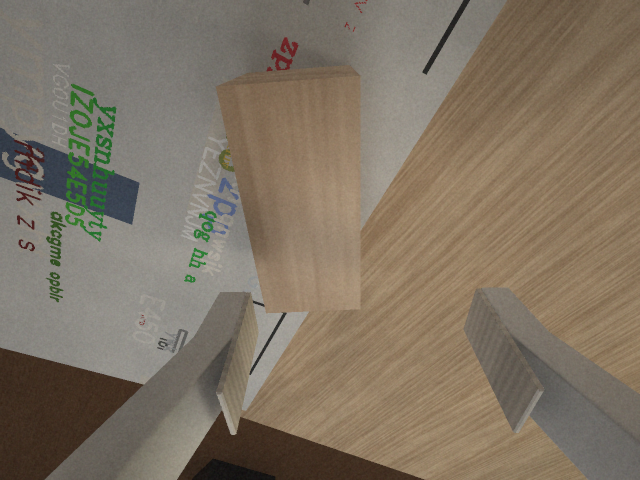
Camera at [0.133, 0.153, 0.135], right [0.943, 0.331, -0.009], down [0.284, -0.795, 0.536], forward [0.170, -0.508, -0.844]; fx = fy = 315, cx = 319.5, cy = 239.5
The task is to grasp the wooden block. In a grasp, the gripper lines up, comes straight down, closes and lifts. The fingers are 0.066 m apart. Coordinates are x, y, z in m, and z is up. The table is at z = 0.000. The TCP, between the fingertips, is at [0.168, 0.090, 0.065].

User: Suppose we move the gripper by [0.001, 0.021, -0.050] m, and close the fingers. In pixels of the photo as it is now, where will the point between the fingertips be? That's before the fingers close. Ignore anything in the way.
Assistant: [371, 187]

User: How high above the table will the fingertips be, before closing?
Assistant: 0.014 m

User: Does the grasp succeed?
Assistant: No.

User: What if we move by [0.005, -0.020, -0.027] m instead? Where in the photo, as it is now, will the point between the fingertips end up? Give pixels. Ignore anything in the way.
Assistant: [346, 299]

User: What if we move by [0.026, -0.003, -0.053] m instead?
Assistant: [397, 246]

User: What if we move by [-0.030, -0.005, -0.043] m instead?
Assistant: [280, 225]

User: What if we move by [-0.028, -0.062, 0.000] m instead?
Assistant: [232, 399]

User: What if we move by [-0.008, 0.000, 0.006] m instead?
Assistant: [338, 318]

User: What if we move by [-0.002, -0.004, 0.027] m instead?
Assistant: [356, 401]

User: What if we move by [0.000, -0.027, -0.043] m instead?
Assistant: [328, 283]

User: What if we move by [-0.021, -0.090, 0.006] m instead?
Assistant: [233, 453]
